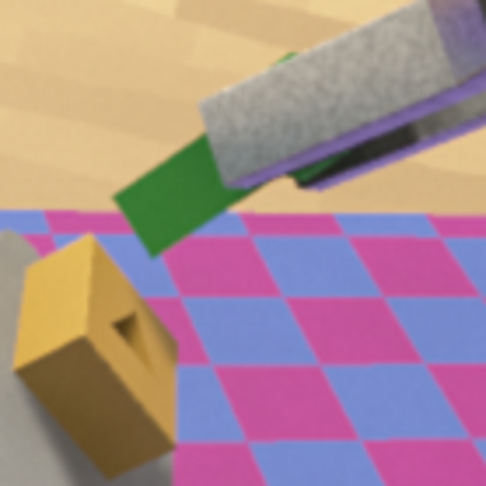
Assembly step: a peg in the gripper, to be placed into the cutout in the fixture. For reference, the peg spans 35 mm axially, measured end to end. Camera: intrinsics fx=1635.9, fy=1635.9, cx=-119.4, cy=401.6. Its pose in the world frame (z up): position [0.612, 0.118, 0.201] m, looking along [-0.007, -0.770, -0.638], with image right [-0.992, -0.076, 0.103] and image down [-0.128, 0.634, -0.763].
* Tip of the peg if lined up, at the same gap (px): [156, 326]
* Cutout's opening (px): [134, 338]

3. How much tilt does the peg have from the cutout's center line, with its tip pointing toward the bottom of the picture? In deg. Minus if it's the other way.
5.5

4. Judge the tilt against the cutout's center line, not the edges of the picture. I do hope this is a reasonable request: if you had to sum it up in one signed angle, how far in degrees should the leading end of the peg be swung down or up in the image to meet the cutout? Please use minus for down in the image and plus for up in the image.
+5.5°

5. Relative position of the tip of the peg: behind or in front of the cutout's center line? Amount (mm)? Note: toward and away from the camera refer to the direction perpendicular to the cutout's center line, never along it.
13.2 mm behind

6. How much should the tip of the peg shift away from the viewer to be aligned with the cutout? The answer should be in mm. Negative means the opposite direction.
-13.2
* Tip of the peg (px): [135, 227]
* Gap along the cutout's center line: 3.8 mm
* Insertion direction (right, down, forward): [-0.77, 0.41, 0.48]
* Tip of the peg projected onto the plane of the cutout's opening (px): [114, 239]

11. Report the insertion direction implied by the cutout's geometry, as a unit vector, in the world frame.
[0.71, -0.05, -0.70]
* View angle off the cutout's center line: 70.1°
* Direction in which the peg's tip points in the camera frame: [-0.78, 0.52, 0.36]

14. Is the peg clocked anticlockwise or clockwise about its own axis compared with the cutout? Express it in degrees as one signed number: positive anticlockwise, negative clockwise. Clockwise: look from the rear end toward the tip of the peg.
-31.6

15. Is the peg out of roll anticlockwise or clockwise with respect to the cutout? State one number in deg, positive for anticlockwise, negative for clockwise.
-31.6

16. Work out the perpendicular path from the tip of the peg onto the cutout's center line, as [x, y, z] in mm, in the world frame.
[-3.1, 18.9, -4.5]
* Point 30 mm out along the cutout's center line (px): [316, 245]

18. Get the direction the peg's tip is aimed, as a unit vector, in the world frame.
[0.70, 0.11, -0.70]
